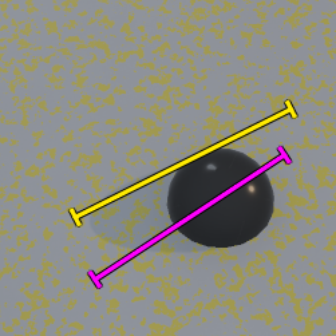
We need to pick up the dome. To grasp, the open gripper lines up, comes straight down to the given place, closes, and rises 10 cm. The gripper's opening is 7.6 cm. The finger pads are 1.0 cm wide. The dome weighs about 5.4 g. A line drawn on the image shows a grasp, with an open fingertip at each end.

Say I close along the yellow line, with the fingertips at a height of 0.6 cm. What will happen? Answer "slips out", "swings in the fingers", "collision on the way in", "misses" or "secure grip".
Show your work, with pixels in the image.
Open fingertips: [75, 217] and [291, 109]
Way in: clear.
The fingers overlap it by 0.7 cm from their tips.
They meet a corner or a slope.
That's too steep for friction to hold.
Answer: slips out
